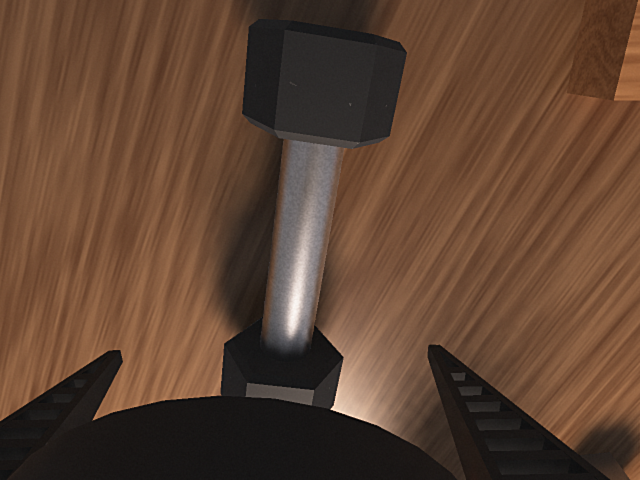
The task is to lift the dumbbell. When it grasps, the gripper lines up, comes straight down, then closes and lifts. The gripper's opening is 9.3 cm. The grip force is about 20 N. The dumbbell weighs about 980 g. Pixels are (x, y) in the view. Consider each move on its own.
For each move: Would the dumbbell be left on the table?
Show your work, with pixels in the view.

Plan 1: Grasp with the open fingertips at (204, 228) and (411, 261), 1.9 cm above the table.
Way in: clear.
The fingers overlap it by 1.8 cm from their tips.
Width at the pads: 2.4 cm
Once gripped, the pads press on it head-on.
Weight: about 980 g
Center of mass: (298, 249), 0.1 cm horizontally from the middle of where it's gripped
The pads can hold that.
Answer: No.

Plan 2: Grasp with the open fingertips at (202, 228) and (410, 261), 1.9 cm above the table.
Way in: clear.
The fingers overlap it by 1.7 cm from their tips.
Width at the pads: 2.3 cm
Once gripped, the pads press on it head-on.
Weight: about 980 g
Center of mass: (298, 249), 0.1 cm horizontally from the middle of where it's gripped
The pads can hold that.
Answer: No.

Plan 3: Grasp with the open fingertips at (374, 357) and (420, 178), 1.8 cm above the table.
Way in: clear.
Between the pads: nothing. They close 1.5 cm to the side of it.
Answer: Yes.

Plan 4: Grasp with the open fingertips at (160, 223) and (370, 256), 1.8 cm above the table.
Way in: clear.
The fingers overlap it by 1.8 cm from their tips.
Width at the pads: 2.4 cm
Once gripped, the pads press on it head-on.
Weight: about 980 g
Center of mass: (298, 249), 0.1 cm horizontally from the middle of where it's gripped
The pads can hold that.
Answer: No.
